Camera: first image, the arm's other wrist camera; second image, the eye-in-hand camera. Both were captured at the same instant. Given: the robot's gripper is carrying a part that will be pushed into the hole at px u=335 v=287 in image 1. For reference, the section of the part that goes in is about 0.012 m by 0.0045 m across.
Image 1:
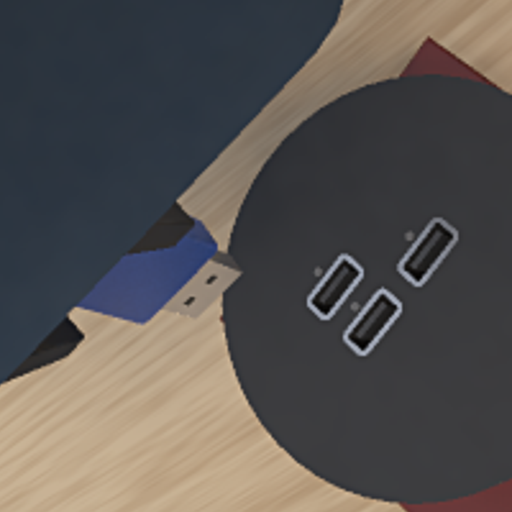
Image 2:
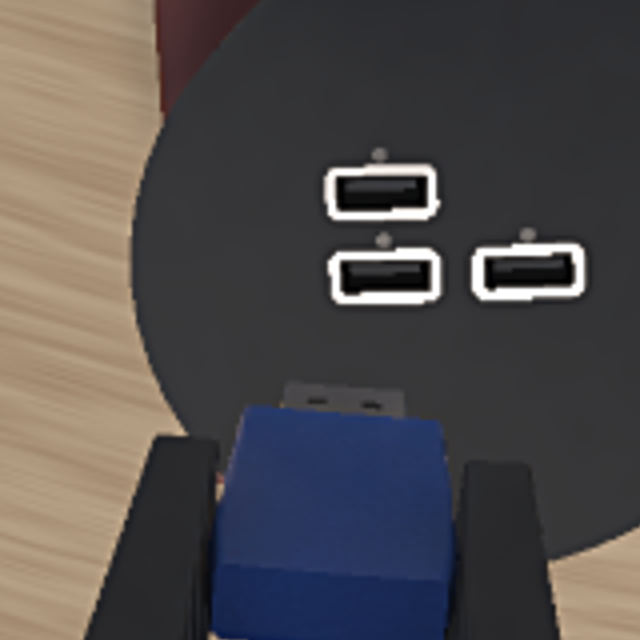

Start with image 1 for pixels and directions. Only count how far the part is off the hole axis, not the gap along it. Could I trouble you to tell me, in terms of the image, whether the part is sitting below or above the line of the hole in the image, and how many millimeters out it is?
Below, 3.8 mm
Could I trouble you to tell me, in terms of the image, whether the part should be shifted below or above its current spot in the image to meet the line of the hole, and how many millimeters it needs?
Above, 3.8 mm
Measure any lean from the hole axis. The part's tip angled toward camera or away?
toward
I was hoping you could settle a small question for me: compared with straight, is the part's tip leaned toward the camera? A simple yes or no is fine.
Yes
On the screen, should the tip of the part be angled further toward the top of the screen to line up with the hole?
Yes
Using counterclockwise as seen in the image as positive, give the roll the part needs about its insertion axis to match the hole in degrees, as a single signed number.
7
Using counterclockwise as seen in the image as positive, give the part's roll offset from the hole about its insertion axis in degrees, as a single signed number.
-7
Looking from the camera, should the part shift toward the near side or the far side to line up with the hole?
Far side
